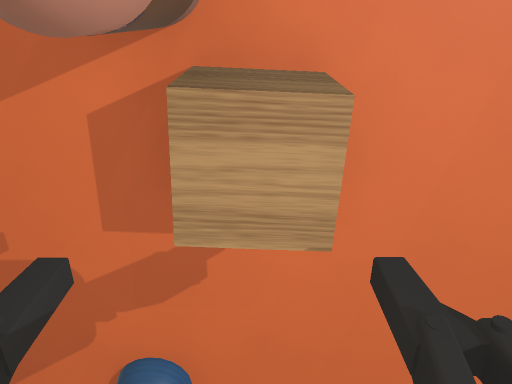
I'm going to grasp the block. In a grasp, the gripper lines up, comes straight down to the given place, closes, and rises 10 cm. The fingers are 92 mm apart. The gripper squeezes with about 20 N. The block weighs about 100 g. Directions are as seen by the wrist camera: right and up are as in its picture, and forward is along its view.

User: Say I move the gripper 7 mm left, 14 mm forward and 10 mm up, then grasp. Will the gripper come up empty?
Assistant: Yes.

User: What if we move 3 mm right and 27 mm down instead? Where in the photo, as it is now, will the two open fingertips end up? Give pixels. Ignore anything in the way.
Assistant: [82, 360] and [382, 359]

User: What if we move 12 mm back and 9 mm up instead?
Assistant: [50, 245] and [384, 245]
